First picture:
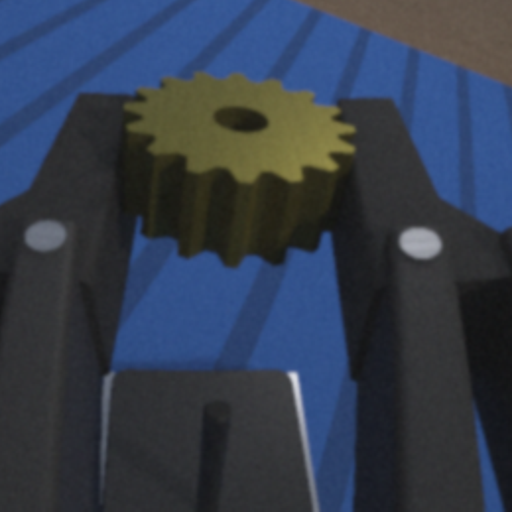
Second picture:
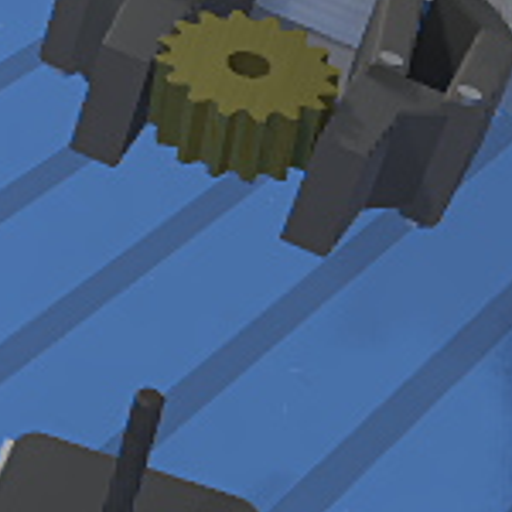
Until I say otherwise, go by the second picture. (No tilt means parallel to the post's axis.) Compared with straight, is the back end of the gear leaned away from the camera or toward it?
Toward the camera
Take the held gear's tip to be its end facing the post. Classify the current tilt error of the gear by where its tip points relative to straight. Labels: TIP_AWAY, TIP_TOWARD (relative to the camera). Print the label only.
TIP_AWAY
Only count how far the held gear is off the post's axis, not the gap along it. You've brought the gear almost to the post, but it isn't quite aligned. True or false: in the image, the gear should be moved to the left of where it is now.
True
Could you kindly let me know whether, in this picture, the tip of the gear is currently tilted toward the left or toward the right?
The tip is tilted toward the right.
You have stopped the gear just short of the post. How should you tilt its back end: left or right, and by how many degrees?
Right, 4°
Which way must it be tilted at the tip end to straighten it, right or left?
left
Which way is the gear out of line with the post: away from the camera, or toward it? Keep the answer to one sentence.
It is out of line away from the camera.
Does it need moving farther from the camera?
No.
